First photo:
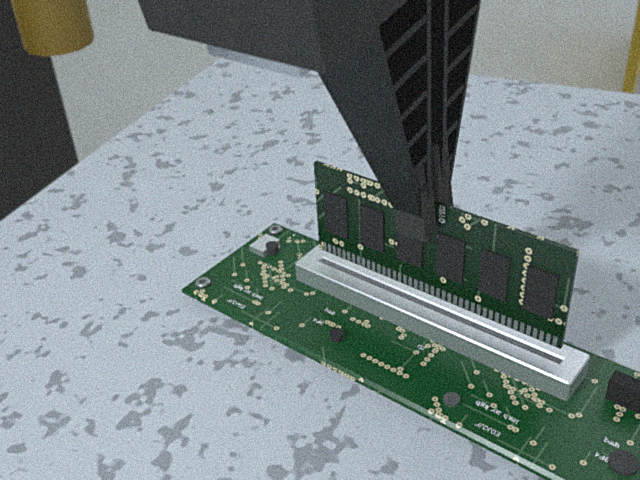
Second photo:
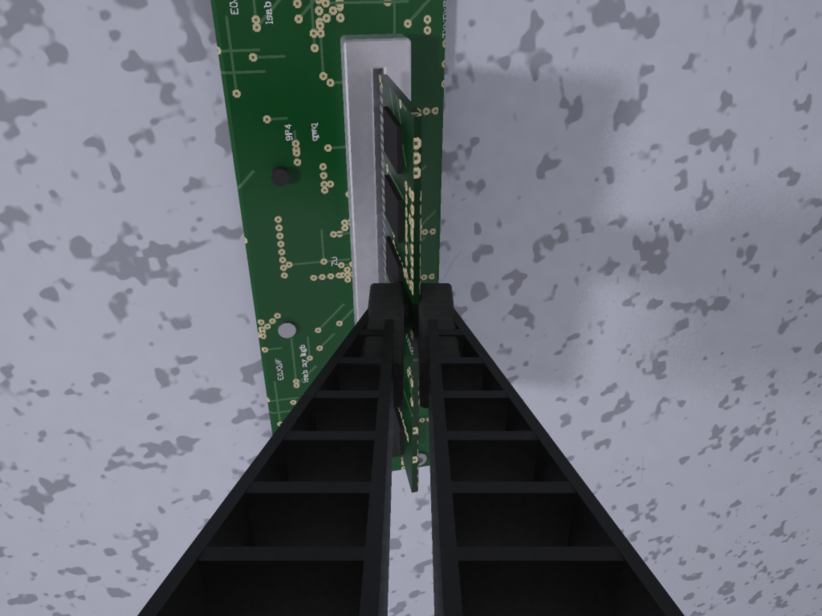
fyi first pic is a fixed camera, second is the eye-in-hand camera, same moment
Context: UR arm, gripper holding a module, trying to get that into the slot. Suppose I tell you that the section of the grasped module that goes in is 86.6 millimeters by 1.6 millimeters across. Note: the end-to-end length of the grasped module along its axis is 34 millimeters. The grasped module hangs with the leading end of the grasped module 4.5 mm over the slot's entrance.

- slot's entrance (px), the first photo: (429,304)
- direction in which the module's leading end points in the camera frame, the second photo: [-0.20, -0.50, 0.84]
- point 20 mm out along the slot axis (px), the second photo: (397,292)
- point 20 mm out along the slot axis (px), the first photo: (431,253)
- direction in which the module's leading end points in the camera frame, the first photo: [0.05, 0.82, 0.58]
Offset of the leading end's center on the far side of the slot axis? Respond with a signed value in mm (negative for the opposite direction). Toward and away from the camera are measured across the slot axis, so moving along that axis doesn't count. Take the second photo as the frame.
-0.1
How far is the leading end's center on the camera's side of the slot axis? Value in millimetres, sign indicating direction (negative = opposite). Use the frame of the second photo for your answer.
0.1
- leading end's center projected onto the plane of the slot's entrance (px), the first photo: (429,304)
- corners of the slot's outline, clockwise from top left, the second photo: (373,75), (384,75), (390,389), (381,390)
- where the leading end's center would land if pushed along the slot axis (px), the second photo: (383,253)
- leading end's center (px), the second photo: (386,260)
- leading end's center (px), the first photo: (429,293)
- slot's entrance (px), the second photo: (382,253)
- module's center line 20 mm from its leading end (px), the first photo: (431,241)
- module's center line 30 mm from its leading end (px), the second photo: (412,325)
